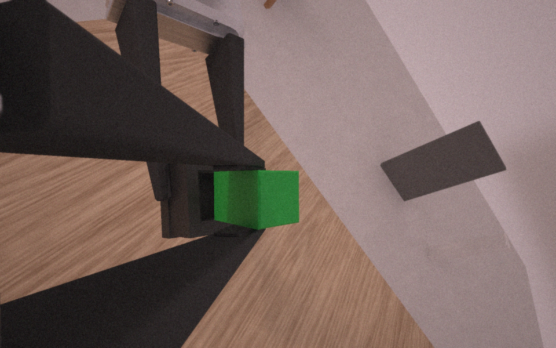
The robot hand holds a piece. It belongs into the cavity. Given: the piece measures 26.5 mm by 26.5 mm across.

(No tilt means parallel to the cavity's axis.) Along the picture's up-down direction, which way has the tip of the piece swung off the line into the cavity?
Upward
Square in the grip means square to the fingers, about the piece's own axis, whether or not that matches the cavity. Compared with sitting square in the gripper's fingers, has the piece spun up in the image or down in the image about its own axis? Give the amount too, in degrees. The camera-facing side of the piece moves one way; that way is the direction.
0 degrees
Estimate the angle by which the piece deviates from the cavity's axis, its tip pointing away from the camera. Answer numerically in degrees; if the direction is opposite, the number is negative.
1
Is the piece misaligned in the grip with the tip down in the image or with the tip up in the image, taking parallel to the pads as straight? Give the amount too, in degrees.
0 degrees
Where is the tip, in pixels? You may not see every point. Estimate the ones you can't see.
(233, 194)
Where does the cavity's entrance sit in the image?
(222, 195)
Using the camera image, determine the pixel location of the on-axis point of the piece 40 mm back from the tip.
(280, 198)
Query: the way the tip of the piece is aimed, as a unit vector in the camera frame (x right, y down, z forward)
[-0.69, -0.01, 0.73]
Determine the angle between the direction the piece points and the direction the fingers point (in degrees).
58 degrees
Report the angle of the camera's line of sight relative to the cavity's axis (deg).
31 degrees
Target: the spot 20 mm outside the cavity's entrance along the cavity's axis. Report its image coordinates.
(241, 193)
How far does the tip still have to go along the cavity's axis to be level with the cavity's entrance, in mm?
12 mm
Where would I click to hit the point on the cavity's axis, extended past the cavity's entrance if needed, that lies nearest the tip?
(233, 194)
